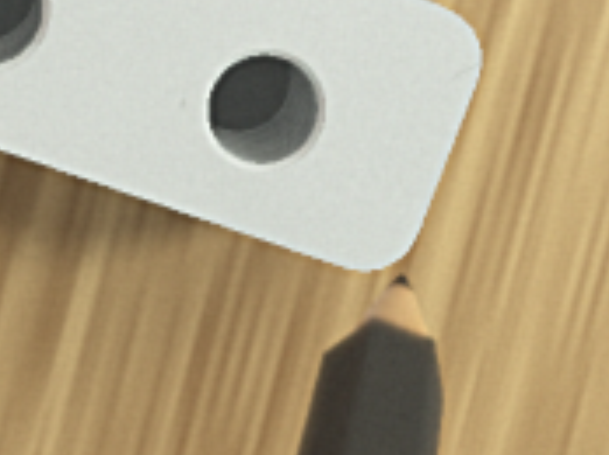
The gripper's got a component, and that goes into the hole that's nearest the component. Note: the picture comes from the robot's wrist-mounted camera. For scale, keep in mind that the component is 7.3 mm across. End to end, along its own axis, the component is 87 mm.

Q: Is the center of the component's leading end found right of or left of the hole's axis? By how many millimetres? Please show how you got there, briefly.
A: Leading end at (401, 280), hole at (263, 110)
Gap along the axis ≈ 69.0 mm
Pushed straight in, it lands at (266, 115)
Its miss has a component of 2.1 px right
Scale that way ≈ 10.94 px/mm
Offset = 2.1 / 10.94 = 0.2 mm
Answer: Right, 0.2 mm

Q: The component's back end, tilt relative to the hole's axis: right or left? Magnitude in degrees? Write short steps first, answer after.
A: Leading end at (401, 280)
20 mm back along its center line: (379, 400)
If it were straight, that would be at (466, 359)
The difference has a component of 85.6 px left
At about 17.96 px/mm, that's 85.6 / 17.96 = 4.8 mm
Its back end leans asin(4.8 / 20) = 14° that way, so its leading end points right
Answer: Left, 14°

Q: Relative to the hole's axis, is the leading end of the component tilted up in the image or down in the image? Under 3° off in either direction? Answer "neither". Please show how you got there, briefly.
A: Leading end at (401, 280)
20 mm back along its center line: (379, 400)
If it were straight, that would be at (466, 359)
The difference has a component of 38.4 px down in the image
At about 17.8 px/mm, that's 38.4 / 17.8 = 2.2 mm
Its back end leans asin(2.2 / 20) = 6° that way, so its leading end points up in the image
Answer: Up
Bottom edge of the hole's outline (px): (264, 165)
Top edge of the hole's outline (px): (263, 55)
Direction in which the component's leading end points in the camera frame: [0.00, -0.21, 0.98]
